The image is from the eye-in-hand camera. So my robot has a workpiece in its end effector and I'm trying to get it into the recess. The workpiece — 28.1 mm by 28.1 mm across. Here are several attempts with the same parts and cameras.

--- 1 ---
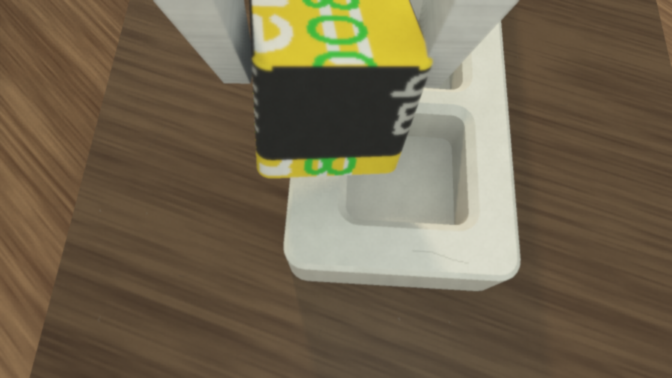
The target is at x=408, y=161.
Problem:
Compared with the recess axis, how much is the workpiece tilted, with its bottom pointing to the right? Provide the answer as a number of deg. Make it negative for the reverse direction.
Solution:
-2
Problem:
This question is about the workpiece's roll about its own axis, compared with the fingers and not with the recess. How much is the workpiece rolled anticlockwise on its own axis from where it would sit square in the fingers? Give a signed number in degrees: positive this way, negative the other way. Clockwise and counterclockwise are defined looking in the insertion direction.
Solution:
8
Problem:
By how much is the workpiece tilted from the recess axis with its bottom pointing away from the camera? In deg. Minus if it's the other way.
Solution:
-16
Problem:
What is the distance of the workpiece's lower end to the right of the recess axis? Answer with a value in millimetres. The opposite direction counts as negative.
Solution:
-20.9
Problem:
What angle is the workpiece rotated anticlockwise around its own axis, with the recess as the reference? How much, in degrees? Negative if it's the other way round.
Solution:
10
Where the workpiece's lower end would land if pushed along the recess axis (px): x=322, y=151
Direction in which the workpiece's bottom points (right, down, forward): [-0.11, 0.58, 0.81]

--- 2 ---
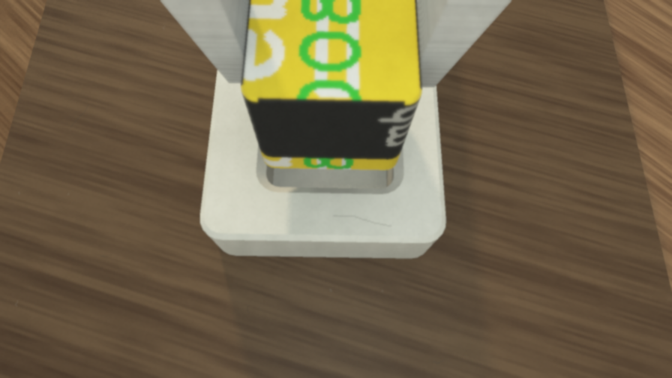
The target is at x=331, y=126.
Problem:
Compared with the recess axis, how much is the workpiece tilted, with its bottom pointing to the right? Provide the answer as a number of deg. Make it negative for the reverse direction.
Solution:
0
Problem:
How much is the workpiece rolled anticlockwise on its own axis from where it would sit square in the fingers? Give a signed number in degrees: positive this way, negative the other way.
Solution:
0
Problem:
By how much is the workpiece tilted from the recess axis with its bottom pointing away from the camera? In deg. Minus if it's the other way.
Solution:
0
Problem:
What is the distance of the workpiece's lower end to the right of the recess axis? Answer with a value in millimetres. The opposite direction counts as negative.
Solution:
0.0
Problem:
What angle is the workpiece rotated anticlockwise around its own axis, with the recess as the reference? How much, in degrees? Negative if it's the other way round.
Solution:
0
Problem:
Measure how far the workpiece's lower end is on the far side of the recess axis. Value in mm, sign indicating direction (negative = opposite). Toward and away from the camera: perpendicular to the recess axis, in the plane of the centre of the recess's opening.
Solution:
0.0
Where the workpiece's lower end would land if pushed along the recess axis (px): x=331, y=126
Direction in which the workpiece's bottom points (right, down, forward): [-0.02, 0.34, 0.94]

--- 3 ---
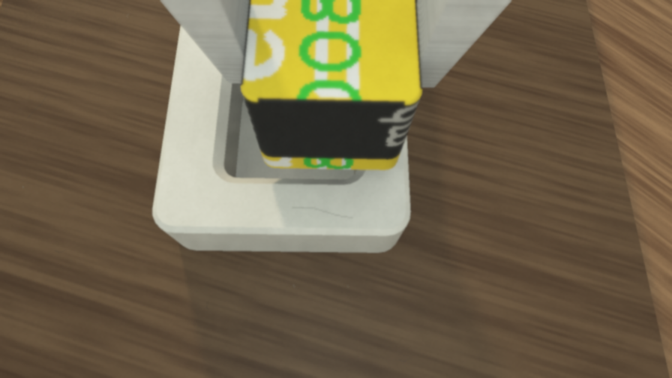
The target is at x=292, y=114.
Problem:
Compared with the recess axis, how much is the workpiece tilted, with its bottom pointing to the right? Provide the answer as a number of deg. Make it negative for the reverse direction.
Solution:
0
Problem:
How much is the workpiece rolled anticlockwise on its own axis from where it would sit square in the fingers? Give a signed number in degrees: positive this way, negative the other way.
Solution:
0
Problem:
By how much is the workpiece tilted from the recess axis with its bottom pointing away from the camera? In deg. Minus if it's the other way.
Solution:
0
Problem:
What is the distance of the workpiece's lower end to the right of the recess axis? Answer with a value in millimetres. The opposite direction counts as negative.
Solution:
8.6
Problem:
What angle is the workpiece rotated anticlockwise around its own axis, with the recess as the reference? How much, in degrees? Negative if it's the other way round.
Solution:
0
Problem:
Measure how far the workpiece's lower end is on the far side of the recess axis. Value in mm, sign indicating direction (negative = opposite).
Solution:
-0.9
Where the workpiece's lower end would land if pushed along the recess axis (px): x=331, y=116
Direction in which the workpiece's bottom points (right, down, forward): [-0.02, 0.34, 0.94]

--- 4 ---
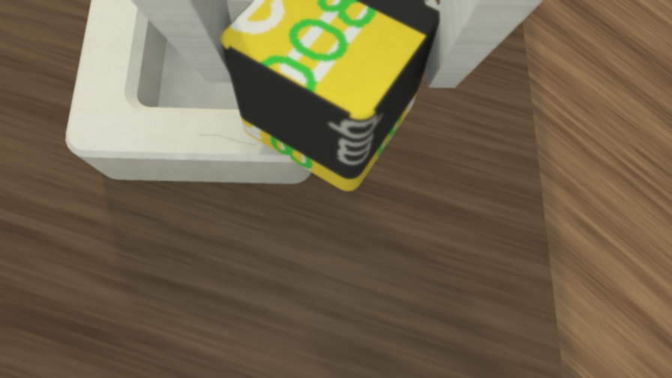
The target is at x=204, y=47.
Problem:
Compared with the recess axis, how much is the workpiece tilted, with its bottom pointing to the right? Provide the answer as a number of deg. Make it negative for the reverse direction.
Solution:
-2
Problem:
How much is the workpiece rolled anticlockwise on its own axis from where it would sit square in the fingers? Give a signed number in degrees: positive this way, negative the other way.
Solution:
-31
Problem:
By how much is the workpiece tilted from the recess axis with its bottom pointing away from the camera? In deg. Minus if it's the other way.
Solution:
-8
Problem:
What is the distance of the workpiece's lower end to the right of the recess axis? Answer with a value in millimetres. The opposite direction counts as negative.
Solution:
24.1
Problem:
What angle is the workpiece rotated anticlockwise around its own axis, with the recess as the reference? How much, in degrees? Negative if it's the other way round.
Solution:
-32
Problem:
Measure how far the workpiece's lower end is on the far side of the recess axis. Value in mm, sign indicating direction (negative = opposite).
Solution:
-23.9
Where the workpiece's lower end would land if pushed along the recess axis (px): x=329, y=119
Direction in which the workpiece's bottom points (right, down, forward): [-0.05, 0.41, 0.91]

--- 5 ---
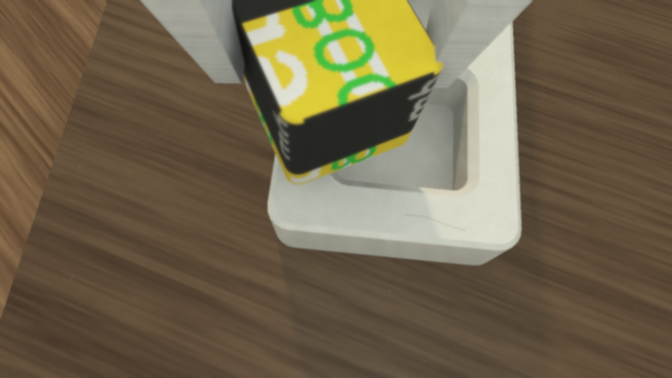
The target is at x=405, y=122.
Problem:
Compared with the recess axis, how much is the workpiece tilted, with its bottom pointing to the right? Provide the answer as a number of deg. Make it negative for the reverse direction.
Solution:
-3
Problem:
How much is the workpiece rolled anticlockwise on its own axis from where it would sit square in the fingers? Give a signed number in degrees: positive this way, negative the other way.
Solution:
25
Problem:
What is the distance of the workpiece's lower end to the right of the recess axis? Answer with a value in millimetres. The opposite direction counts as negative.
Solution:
-17.7
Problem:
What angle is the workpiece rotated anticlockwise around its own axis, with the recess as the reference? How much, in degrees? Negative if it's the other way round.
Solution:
30
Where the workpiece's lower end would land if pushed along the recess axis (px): x=326, y=118
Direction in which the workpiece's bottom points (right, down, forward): [-0.07, 0.34, 0.94]

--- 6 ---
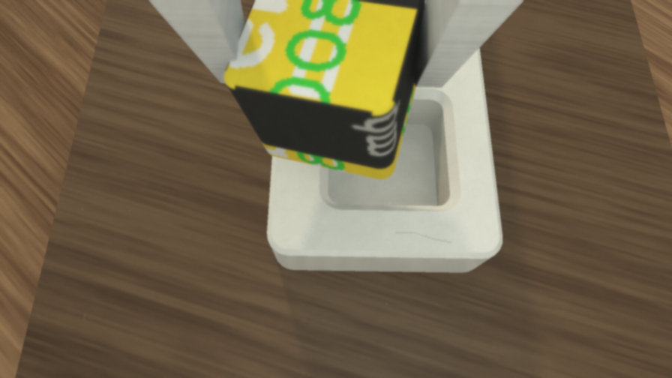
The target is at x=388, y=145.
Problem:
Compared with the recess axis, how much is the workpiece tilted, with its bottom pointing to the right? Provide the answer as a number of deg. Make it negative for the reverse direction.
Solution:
8
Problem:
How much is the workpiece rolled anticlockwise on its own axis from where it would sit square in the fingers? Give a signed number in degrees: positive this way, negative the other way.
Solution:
-15
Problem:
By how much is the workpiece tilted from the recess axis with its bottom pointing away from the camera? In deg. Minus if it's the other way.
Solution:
2
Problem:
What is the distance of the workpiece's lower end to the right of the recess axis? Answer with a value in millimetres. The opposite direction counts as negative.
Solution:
-11.6
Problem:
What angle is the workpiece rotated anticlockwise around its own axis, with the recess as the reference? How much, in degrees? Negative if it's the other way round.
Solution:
-15
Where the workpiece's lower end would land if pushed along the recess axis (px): x=341, y=138
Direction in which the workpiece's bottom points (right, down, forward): [0.12, 0.35, 0.93]
